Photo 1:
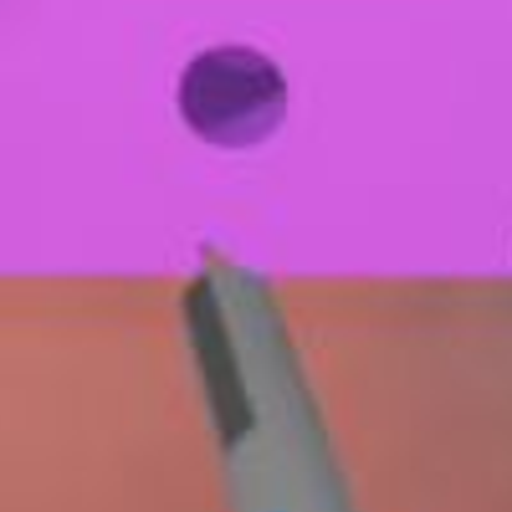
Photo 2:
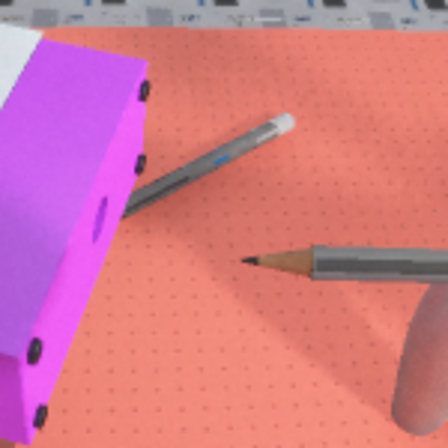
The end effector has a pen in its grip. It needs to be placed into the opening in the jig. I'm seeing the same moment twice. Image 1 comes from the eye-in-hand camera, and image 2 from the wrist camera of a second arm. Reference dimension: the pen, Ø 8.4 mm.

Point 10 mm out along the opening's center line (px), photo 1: [226, 129]
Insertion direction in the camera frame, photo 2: [-0.96, -0.22, 0.18]
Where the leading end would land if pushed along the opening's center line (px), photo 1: [232, 116]
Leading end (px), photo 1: [205, 246]
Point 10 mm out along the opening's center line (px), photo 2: [139, 229]
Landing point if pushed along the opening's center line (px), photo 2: [99, 226]
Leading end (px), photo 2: [240, 260]
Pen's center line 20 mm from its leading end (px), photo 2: [323, 263]
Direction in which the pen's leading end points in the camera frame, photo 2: [-0.99, -0.04, 0.11]

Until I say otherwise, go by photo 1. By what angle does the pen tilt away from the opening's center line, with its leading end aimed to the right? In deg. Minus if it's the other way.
-9.7

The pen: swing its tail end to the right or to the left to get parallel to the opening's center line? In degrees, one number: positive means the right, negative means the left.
-9.7
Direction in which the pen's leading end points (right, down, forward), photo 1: [-0.19, -0.35, 0.92]

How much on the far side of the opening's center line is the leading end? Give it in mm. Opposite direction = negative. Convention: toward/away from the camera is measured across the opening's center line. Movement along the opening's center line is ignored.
+2

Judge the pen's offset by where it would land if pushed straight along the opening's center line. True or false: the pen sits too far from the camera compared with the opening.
True
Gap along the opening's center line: 35 mm
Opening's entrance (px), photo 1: [233, 97]

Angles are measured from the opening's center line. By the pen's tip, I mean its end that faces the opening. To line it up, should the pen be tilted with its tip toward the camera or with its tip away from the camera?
Tilt it 6.6° with its tip toward the camera.

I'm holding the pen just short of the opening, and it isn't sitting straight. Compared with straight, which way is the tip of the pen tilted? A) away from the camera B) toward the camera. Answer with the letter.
A
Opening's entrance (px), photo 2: [100, 219]

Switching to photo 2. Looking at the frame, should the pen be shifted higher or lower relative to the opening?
Higher

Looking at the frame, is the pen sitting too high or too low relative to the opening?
Too low
